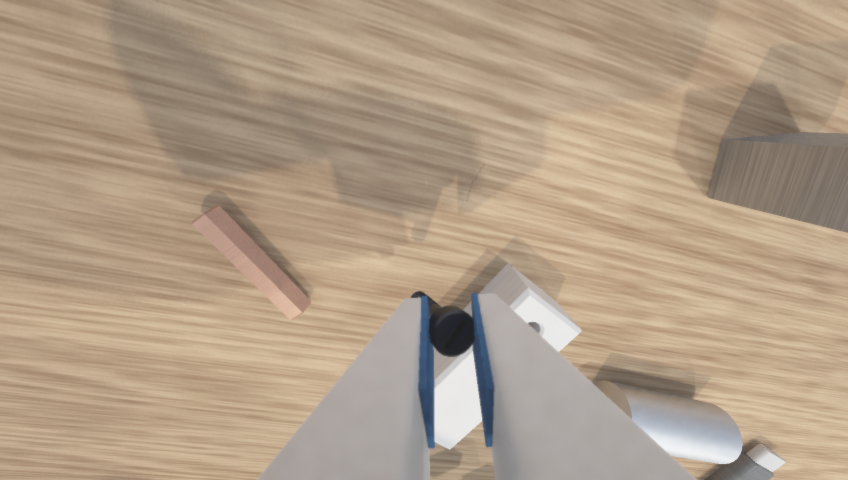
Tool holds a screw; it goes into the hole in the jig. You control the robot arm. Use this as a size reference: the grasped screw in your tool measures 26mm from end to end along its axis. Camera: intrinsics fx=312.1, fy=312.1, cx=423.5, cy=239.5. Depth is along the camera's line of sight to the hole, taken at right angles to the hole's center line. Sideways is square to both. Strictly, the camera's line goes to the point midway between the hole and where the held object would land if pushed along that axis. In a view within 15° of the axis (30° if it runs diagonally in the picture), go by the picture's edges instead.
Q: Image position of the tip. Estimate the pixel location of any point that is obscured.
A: (418, 299)
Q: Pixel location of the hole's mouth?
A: (531, 331)
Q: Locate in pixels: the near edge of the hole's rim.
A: (529, 324)
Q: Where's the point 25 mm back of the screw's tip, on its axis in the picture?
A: (453, 332)
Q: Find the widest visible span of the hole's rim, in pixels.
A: 21 px
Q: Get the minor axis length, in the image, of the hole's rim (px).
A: 16 px
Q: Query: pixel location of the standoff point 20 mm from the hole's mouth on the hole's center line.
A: (565, 383)
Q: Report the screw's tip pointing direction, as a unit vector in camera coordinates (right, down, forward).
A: [-0.29, -0.08, 0.95]
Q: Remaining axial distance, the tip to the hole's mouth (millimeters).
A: 1 mm
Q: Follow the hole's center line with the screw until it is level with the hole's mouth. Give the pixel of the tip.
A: (418, 297)
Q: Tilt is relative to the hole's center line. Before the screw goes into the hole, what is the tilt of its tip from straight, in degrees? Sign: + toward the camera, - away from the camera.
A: -10°
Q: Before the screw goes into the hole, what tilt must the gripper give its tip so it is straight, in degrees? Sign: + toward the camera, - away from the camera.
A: +10°
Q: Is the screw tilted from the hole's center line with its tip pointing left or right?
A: left
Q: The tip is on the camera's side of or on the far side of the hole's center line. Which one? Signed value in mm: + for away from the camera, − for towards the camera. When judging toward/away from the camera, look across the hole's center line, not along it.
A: -26
